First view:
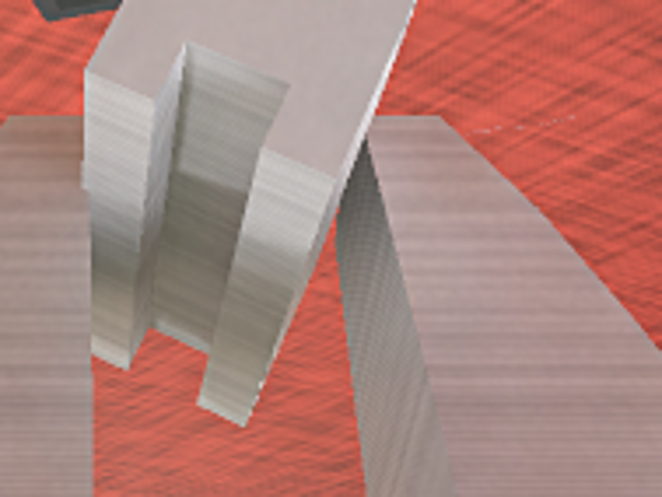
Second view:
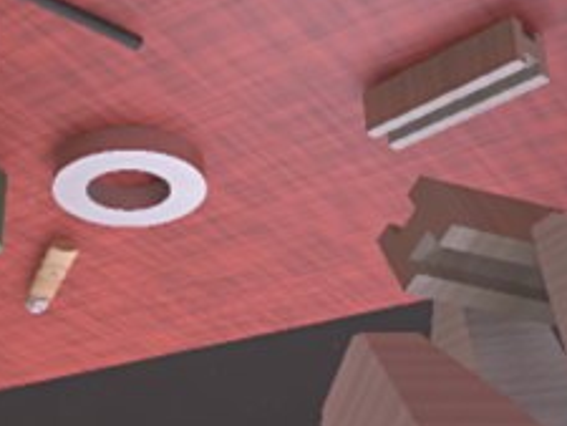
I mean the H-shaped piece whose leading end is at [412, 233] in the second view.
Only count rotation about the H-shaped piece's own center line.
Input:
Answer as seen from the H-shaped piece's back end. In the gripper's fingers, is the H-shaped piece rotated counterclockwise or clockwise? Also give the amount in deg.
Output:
clockwise, 26 degrees
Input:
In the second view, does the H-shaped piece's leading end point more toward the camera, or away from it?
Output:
toward
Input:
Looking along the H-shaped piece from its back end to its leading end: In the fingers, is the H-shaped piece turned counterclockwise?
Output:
no
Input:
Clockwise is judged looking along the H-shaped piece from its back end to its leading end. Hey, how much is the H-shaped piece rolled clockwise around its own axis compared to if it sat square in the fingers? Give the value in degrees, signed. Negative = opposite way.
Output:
26
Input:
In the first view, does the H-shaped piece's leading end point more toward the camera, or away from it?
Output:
away
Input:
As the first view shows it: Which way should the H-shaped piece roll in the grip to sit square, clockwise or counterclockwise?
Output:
counterclockwise
